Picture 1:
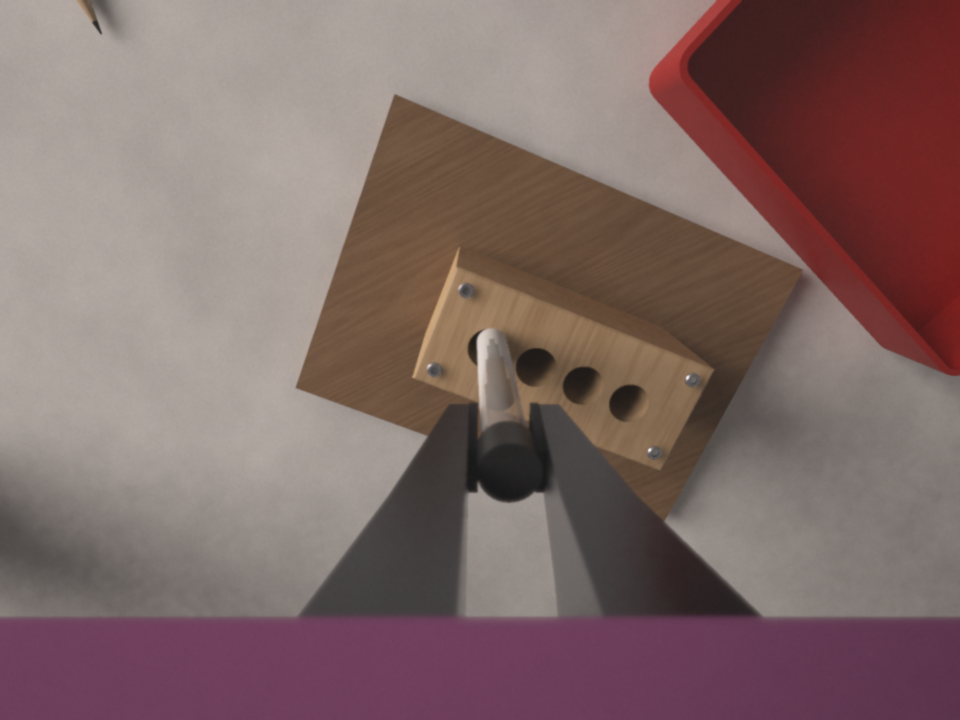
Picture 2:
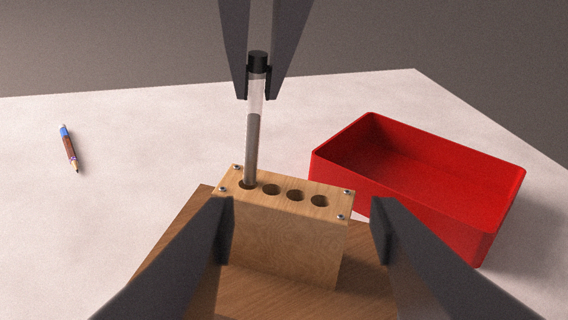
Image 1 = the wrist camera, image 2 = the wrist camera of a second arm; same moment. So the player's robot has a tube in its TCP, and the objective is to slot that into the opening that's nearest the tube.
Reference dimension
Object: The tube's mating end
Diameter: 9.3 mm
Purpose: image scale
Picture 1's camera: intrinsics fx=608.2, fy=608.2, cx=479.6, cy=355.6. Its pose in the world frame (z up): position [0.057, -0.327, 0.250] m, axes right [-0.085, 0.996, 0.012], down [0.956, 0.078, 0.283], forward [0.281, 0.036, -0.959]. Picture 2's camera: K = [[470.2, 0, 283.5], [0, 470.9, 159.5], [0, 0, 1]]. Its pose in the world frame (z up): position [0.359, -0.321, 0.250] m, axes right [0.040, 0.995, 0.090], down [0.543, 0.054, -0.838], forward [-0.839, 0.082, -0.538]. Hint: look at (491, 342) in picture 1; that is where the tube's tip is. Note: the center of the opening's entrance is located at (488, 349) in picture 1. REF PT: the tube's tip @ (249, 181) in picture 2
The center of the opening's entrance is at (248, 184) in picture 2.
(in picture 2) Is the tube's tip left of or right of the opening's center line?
Right

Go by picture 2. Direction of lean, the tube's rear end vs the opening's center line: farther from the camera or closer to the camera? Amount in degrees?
0 degrees

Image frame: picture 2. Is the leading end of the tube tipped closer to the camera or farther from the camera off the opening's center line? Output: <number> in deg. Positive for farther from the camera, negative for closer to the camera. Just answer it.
0

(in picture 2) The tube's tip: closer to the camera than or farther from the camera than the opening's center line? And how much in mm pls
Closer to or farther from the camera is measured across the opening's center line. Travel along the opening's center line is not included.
Farther, 2 mm

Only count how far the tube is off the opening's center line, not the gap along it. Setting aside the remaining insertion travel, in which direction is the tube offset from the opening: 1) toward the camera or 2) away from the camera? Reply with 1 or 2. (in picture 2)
2

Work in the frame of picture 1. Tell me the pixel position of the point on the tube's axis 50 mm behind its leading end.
(499, 397)

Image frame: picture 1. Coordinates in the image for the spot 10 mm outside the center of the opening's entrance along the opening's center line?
(489, 358)

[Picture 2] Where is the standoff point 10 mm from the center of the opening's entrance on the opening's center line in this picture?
(248, 171)

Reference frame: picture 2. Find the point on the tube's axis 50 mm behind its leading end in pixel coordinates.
(254, 114)

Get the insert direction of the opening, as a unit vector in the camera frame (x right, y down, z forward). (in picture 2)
[-0.09, 0.84, 0.54]

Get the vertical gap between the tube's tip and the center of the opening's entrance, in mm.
0 mm

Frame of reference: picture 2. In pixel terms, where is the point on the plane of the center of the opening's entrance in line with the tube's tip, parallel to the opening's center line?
(249, 182)

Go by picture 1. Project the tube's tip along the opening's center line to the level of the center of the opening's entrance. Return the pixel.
(491, 341)
